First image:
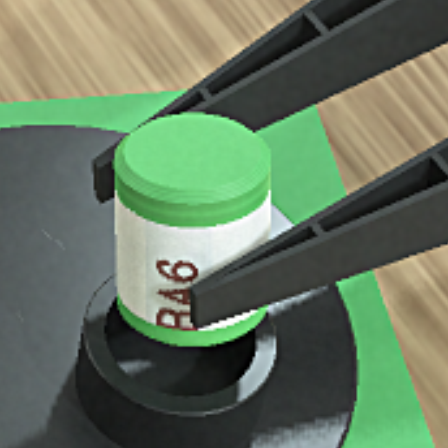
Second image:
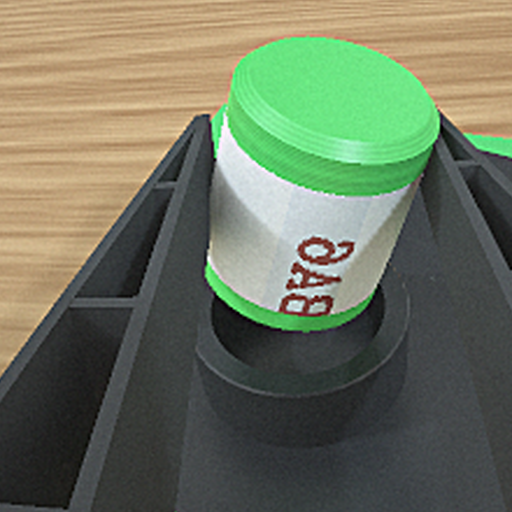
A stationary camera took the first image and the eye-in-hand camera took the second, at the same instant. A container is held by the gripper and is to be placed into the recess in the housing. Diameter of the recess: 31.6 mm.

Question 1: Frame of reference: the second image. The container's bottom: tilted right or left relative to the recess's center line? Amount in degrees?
Left, 16°
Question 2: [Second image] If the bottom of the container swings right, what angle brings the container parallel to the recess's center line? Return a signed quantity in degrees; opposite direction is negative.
+16
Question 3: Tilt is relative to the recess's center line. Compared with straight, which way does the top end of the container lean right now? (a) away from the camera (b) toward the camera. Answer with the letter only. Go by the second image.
b
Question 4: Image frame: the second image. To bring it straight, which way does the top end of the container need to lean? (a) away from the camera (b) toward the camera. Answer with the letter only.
a
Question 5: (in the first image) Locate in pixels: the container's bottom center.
[192, 306]
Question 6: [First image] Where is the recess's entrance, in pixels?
[180, 334]
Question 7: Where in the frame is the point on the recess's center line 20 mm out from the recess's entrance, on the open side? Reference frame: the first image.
[194, 273]
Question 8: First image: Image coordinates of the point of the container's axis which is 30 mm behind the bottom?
[192, 184]
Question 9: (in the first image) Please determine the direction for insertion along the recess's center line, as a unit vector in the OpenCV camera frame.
[-0.06, 0.67, 0.74]
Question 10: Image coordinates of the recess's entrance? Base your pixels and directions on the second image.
[297, 305]
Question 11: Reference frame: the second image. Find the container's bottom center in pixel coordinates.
[287, 268]
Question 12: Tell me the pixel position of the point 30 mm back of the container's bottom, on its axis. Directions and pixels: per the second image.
[328, 129]
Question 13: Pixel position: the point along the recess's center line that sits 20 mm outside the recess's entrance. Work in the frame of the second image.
[289, 224]
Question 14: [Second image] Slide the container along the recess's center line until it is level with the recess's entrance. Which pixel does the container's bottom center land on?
[291, 308]
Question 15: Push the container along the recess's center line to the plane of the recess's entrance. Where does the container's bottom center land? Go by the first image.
[185, 337]
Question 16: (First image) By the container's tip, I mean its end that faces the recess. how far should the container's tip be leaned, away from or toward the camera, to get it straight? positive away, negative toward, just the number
+13°
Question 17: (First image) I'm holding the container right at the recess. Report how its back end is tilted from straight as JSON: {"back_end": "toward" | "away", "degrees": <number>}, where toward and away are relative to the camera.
{"back_end": "away", "degrees": 13}
